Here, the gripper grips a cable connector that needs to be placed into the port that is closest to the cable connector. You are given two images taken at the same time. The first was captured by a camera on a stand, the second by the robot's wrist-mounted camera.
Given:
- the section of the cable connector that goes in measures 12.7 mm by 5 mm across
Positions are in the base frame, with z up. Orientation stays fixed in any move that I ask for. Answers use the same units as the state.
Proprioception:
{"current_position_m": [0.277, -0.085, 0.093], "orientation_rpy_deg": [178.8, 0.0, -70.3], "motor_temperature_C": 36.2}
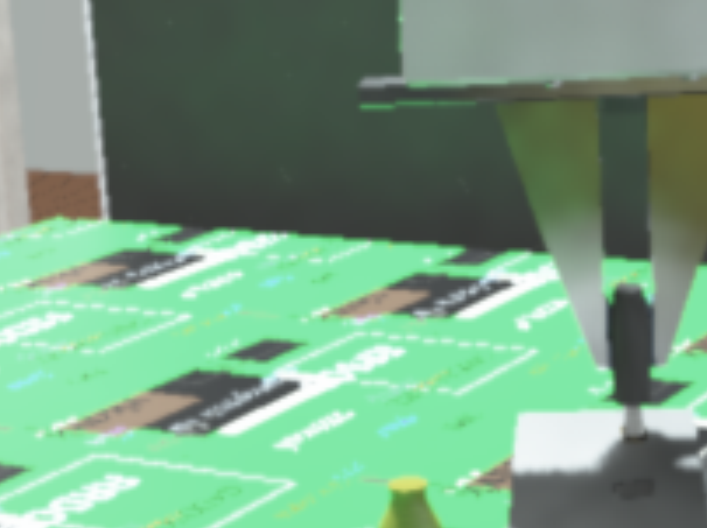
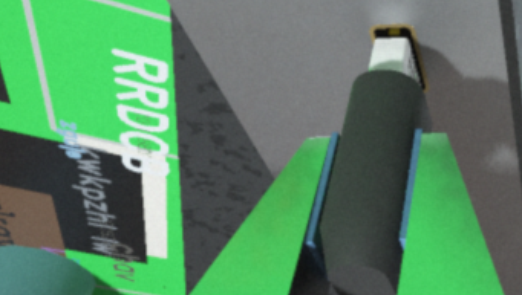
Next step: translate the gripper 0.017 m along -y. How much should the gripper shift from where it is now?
[0.000, -0.017, 0.000]
